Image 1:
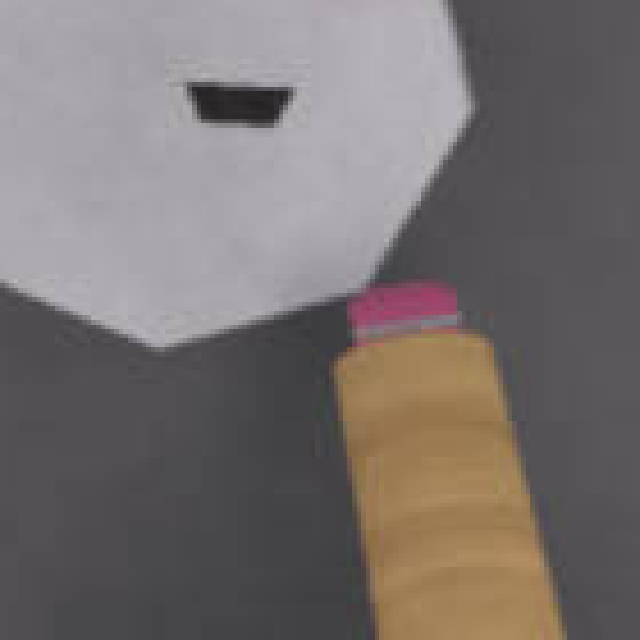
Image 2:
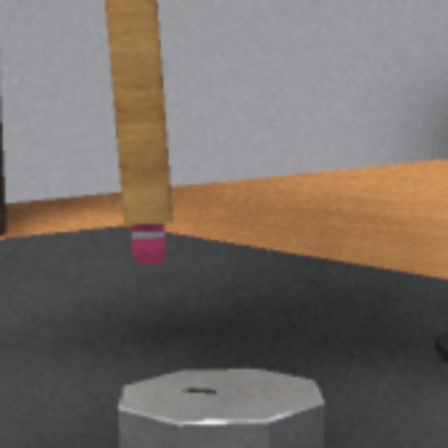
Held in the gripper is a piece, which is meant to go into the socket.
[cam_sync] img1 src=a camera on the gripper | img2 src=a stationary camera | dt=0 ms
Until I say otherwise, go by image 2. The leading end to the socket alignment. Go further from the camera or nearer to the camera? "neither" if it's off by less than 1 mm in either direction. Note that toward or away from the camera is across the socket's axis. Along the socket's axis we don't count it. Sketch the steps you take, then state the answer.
Image 2: leading end at (151, 263), socket at (200, 390)
Image 1: leading end at (399, 296), socket at (239, 105)
Let g be the gap along the axis, d the offset away from image 2's camera, and s the offset to the right in image 2
s ≈ -7.7 mm
In image 2 it looks 22.2 mm out along the axis: 0.97 g + 0.26 d = 22.2
In image 1 it looks 10.9 mm out along the axis: 0.44 g + 0.86 d + 0.26 s = 10.9
Solving: g = 21.9 mm, d = 3.8 mm
Answer: Nearer

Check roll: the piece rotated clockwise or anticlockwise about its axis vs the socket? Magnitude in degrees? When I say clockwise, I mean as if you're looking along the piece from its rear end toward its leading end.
Anticlockwise, 12 deg

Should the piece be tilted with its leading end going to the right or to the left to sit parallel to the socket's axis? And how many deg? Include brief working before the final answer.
Leading end at (151, 263)
30 mm back along its center line: (137, 82)
If it were straight, that would be at (144, 81)
The difference has a component of 6.6 px to the left
At about 6.07 px/mm, that's 6.6 / 6.07 = 1.1 mm
Its rear end leans asin(1.1 / 30) = 2° that way, so its leading end points to the right
Answer: Left, 2 deg

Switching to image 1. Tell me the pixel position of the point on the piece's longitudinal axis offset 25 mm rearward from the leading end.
(452, 549)

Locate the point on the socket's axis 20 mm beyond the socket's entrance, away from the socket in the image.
(247, 264)

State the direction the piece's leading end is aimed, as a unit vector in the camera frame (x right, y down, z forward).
[-0.07, -0.62, 0.78]

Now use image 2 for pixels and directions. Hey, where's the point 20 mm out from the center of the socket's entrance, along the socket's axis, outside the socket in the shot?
(197, 277)

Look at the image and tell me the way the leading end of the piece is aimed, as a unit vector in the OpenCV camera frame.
[0.05, 0.95, 0.30]

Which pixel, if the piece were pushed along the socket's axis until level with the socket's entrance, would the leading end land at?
(156, 386)

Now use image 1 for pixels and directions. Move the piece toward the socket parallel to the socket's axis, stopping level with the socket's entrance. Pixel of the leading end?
(375, 118)

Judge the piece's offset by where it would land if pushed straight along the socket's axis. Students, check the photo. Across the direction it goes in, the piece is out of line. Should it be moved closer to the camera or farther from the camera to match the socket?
Closer

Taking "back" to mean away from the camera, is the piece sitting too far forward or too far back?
too far back
